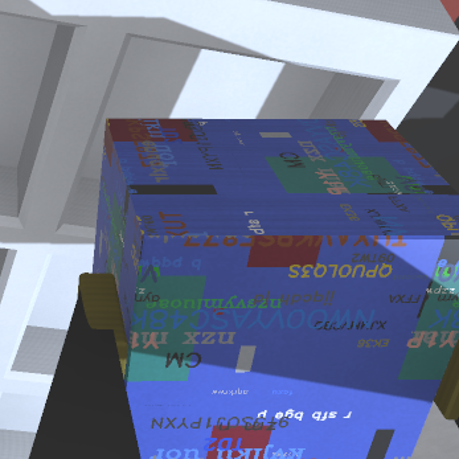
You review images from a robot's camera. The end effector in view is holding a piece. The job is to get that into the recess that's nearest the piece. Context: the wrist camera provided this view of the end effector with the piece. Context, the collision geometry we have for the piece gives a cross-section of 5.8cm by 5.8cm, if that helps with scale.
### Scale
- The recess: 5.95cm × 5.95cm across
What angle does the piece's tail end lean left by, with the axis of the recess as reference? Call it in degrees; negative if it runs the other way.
-7
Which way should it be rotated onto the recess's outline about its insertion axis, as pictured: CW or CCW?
CW
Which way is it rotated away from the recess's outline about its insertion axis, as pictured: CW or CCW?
CCW
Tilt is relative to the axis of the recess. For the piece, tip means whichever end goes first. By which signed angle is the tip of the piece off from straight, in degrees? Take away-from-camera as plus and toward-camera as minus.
+14°
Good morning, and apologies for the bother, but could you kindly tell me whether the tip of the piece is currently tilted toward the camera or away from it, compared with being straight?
Away
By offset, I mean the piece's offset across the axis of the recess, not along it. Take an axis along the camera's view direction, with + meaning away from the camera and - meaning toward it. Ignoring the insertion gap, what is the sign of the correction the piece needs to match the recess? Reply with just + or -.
+
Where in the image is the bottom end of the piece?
[223, 237]
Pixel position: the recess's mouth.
[211, 163]
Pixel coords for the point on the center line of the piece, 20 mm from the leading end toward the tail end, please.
[247, 289]
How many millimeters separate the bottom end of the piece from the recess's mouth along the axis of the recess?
24.6 mm
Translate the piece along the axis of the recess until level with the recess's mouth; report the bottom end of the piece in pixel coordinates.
[206, 163]
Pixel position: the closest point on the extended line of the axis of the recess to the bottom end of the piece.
[229, 238]
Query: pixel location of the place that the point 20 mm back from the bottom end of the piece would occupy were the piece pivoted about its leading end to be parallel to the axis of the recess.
[239, 308]
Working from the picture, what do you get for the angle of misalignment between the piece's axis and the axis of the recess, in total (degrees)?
16
